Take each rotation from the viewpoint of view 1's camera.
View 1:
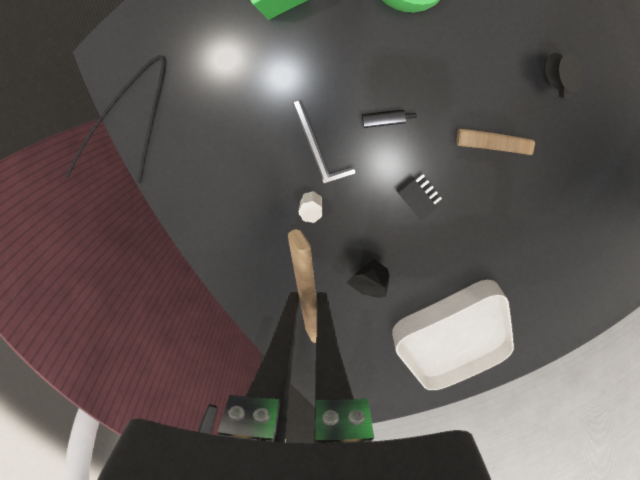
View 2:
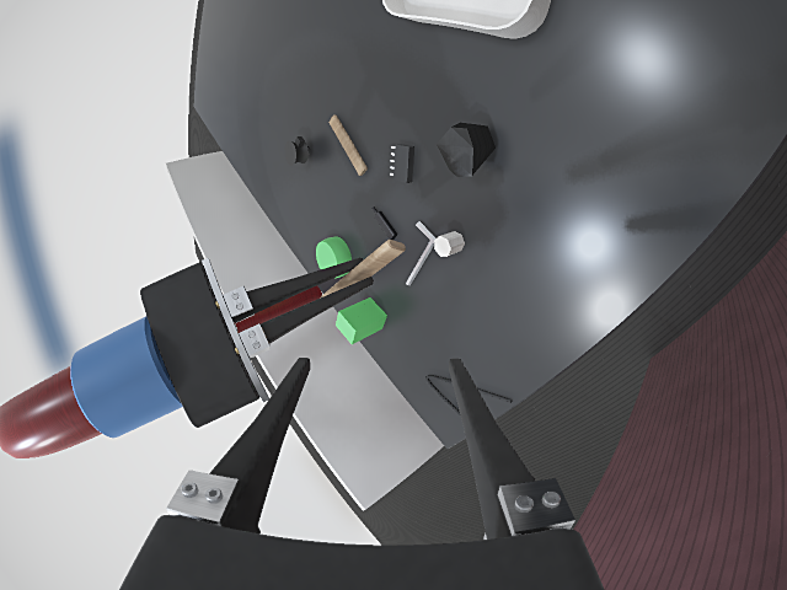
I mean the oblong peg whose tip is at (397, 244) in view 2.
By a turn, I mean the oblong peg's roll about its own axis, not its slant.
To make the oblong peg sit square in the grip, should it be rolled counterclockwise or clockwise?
Clockwise
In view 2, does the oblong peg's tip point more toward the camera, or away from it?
Toward
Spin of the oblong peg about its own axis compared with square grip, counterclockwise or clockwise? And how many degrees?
Counterclockwise, 24°
